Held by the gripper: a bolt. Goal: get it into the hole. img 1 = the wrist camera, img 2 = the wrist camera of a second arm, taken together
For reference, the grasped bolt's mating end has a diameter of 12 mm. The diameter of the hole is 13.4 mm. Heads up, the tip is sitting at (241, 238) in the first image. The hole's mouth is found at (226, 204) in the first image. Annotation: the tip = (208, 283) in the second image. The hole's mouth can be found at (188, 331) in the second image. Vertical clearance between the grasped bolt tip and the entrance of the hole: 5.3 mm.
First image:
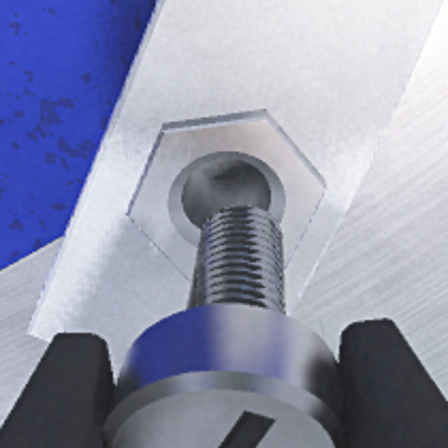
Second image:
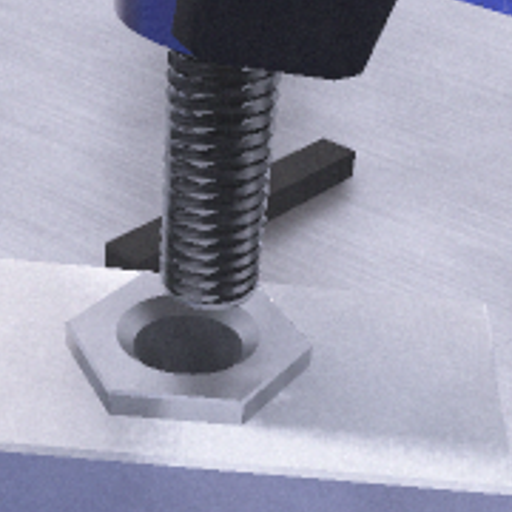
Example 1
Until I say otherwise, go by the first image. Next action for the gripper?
Tilt the bolt's tail end 4 degrees to the right, pivoting on its tip. Shift the bolt 1.7 mm to the left and 3.1 mm nearer to the camera. Then push it straight in.
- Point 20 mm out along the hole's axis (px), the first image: (231, 275)
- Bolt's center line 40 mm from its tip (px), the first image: (225, 431)
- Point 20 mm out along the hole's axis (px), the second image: (192, 180)
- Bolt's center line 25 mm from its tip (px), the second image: (223, 87)
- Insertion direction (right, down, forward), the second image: [-0.09, 0.77, 0.64]
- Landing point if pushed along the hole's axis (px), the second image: (207, 320)
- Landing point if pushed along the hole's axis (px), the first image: (239, 221)

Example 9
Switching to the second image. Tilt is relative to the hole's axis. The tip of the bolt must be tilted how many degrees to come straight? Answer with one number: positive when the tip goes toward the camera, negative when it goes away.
+4°

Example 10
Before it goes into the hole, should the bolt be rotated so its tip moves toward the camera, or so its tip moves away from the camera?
It should be rotated so its tip moves toward the camera.
